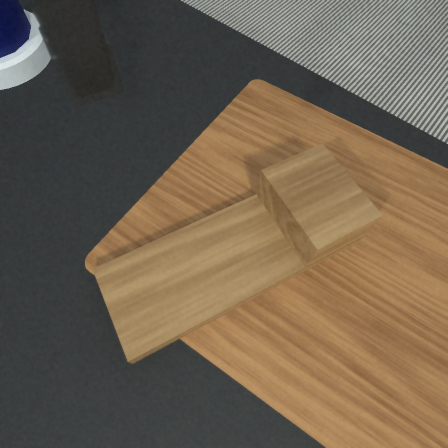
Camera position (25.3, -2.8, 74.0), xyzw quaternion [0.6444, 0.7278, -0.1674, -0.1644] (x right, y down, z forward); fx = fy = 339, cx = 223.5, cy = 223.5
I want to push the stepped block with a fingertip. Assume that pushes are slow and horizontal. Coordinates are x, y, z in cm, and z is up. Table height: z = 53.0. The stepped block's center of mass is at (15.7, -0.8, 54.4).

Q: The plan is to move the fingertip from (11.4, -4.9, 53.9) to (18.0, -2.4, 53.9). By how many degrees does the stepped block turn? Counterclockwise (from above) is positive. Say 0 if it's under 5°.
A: 33
